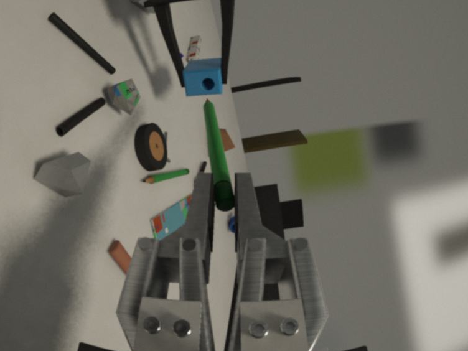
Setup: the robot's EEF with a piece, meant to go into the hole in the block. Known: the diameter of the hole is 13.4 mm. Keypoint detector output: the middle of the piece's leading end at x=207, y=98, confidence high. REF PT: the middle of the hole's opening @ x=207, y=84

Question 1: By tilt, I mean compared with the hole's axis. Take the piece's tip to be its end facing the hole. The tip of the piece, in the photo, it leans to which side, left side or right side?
left
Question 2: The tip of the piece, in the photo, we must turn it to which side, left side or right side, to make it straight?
right
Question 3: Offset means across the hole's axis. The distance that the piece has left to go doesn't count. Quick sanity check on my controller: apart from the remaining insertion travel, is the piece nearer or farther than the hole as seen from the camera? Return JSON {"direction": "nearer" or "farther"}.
{"direction": "nearer"}
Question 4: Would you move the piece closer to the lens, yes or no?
No
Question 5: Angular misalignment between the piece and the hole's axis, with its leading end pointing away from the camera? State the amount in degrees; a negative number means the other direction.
2
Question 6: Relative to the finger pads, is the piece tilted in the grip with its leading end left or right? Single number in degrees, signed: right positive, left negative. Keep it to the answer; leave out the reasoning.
-8
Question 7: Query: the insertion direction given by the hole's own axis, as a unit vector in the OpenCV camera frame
[0.01, -0.64, 0.76]
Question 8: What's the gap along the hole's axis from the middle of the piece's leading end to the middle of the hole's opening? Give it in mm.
Unclear from this far: roughly 31 to 57 mm. A closer look would help.
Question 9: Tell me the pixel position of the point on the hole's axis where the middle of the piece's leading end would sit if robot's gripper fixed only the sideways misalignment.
x=203, y=101
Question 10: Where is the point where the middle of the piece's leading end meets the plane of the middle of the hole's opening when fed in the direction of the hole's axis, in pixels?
x=210, y=82
